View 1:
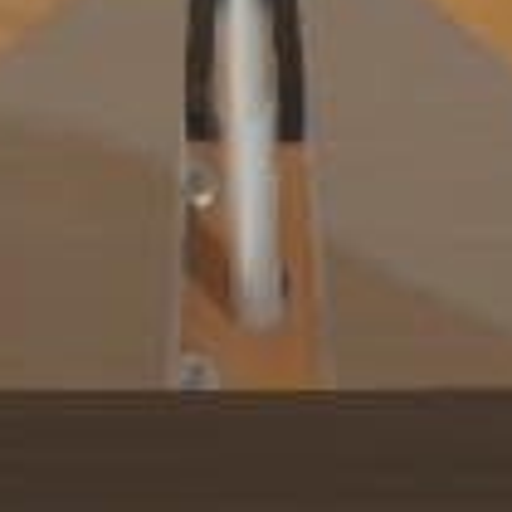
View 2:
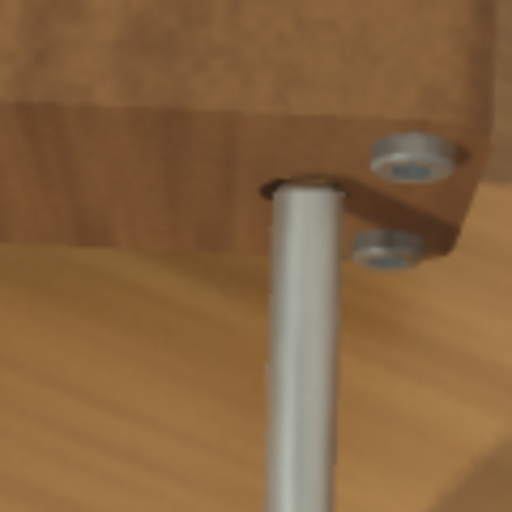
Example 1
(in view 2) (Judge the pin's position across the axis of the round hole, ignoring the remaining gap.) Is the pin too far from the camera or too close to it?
Too close to the camera, by 3.2 mm.
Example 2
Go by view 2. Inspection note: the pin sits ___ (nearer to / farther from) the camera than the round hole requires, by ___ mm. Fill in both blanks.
Nearer to, 3.2 mm
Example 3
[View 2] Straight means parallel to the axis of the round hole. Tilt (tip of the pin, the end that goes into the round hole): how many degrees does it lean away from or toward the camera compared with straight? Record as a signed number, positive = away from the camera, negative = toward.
-12°
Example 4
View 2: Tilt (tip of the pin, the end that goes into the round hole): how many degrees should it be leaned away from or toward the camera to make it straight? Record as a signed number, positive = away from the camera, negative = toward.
12°
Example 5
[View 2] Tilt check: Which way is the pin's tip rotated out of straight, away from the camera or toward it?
The tip is rotated 12° toward the camera.
